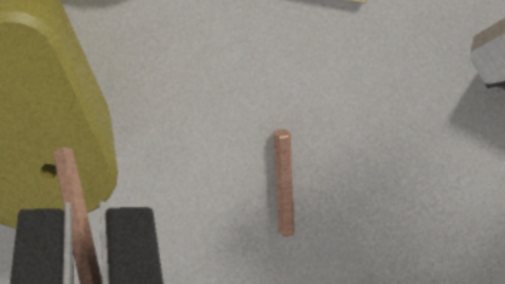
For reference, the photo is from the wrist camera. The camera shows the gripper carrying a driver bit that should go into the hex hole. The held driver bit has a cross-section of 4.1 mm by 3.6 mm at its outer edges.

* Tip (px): [63, 152]
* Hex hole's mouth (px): [48, 171]
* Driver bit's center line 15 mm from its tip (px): [77, 219]
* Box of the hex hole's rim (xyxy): [39, 163, 58, 178]
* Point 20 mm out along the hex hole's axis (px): [48, 232]
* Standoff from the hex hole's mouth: 18.1 mm
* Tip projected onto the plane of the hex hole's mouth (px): [61, 103]
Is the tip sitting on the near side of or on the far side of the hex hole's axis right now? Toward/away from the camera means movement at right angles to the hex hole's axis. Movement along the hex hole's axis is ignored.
Near side
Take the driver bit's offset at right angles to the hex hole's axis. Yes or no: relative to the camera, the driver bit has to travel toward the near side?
No
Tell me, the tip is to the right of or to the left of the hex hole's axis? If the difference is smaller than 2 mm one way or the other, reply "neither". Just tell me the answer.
Right
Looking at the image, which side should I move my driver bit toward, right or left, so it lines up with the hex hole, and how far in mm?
Left, 2.9 mm
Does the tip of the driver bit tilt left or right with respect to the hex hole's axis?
Left
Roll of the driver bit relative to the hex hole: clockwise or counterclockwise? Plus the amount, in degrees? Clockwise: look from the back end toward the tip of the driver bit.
19.3° clockwise
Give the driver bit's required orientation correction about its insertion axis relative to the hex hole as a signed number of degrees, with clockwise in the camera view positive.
-19.3°
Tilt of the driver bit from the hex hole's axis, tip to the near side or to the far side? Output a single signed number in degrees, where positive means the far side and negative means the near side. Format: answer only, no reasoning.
-15.9
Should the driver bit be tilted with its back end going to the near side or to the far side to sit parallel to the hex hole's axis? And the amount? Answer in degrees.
15.9° to the near side
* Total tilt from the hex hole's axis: 18.1°
